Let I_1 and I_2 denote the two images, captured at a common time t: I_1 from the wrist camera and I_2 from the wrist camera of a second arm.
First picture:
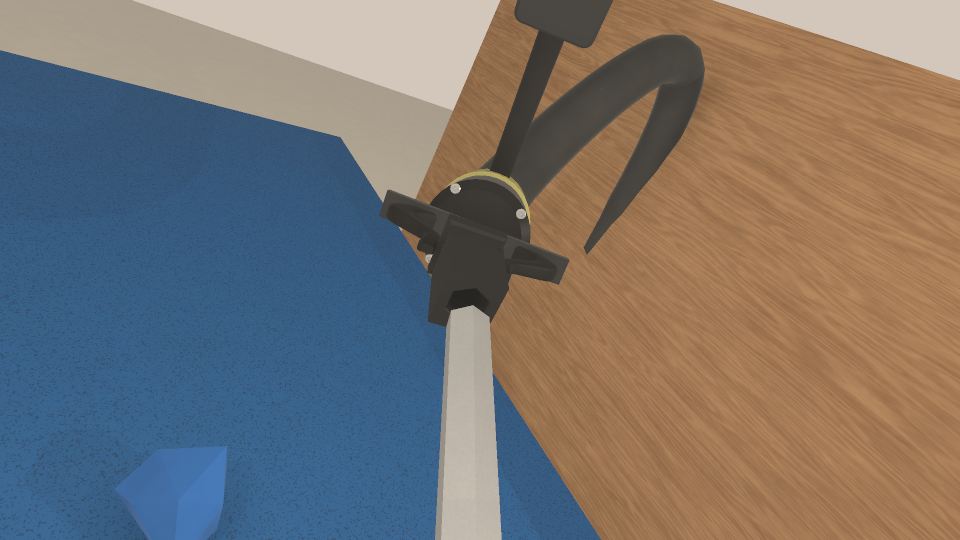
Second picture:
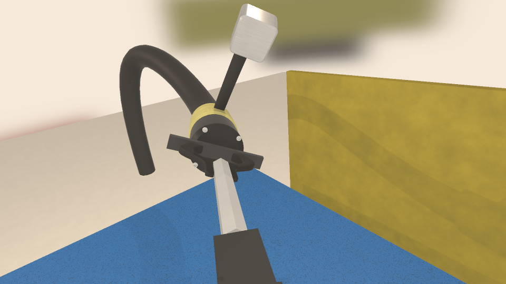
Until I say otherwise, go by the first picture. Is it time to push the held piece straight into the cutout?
Not yet. Roll the held piece 8° clockwise, as seen from its back end. Then slide it straight in.
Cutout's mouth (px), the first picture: [467, 305]
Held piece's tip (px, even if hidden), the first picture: [467, 321]
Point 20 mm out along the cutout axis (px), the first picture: [468, 346]
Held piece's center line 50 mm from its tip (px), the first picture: [467, 461]
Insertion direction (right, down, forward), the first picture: [-0.04, -0.56, 0.83]
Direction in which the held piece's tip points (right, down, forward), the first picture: [-0.02, -0.59, 0.81]
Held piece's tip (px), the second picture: [235, 239]
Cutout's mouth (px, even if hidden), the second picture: [237, 251]
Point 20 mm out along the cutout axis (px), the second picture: [232, 224]
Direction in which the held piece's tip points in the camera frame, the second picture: [0.20, 0.31, -0.93]
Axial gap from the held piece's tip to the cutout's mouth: 8.0 mm
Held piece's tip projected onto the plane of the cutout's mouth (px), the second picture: [237, 251]
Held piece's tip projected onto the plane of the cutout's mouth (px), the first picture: [467, 305]
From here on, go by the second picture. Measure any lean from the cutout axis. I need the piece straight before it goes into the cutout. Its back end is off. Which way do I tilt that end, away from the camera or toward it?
Toward the camera.
